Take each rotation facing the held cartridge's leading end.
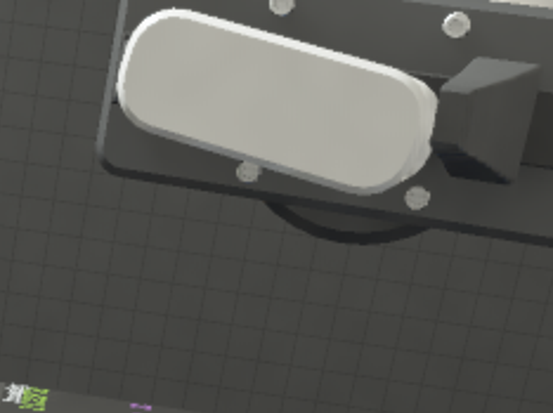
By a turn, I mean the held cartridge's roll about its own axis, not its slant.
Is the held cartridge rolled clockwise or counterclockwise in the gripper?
Clockwise
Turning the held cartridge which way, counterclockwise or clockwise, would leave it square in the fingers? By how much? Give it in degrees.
8 deg counterclockwise
